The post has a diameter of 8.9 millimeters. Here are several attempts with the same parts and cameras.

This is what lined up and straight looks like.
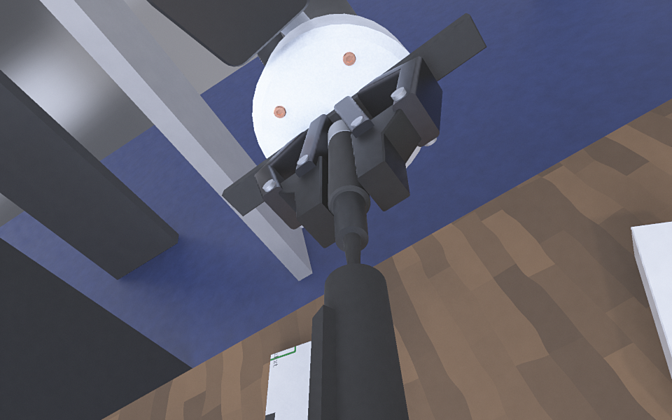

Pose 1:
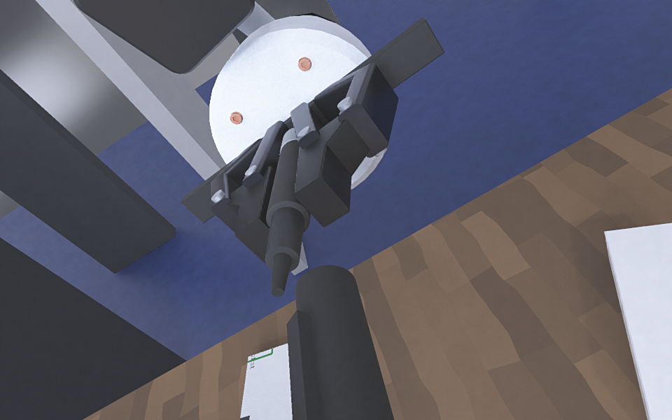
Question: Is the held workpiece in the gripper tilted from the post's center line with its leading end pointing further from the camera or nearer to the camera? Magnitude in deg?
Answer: 2° further

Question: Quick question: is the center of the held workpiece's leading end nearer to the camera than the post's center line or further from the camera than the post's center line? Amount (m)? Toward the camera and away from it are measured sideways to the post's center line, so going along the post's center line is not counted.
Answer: 0.003 m nearer

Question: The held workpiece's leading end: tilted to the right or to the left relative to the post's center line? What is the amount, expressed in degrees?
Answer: 7° left

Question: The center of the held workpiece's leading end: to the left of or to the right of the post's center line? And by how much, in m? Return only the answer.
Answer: 0.010 m right

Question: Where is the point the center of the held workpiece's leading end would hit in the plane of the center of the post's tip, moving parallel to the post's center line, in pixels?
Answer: x=325, y=285

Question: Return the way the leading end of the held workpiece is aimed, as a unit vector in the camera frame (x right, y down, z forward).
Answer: [-0.14, -0.52, 0.84]

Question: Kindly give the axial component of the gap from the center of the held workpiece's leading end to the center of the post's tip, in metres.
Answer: 0.001

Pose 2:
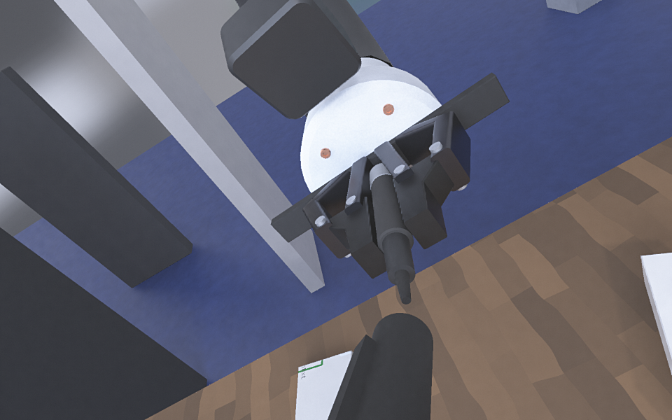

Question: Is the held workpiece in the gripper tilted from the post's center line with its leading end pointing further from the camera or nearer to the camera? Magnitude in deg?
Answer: 21° further

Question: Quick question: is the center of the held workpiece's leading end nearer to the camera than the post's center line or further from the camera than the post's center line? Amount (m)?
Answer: 0.009 m nearer

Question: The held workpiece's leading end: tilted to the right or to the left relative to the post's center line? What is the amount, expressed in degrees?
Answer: 9° right

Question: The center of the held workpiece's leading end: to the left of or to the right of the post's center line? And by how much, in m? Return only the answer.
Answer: 0.002 m left

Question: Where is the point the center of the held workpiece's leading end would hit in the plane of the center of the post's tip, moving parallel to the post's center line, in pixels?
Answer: x=392, y=275

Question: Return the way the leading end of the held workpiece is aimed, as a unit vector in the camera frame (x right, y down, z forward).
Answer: [0.25, -0.19, 0.95]

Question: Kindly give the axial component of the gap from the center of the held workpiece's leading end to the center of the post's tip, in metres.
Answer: 0.022

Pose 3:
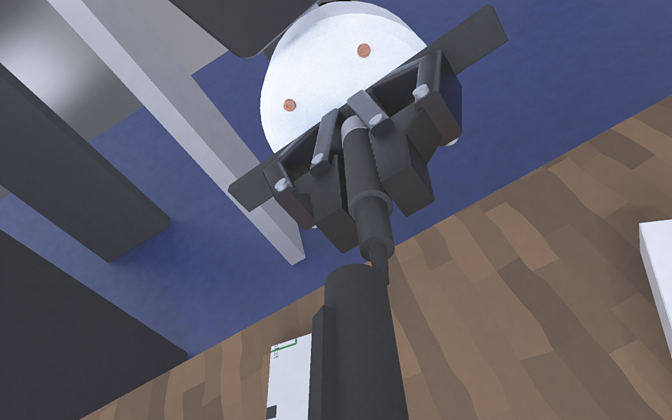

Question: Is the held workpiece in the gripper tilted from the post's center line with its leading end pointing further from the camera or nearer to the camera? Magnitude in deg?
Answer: 2° further

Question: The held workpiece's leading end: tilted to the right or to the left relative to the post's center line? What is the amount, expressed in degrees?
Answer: 0°

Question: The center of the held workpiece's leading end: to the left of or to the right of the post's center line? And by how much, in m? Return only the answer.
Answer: 0.006 m left

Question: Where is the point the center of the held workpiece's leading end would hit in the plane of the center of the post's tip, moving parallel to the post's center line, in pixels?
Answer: x=355, y=285

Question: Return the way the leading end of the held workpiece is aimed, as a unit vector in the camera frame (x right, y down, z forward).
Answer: [0.00, -0.53, 0.85]

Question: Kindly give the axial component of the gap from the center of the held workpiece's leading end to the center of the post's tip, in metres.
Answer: 0.000
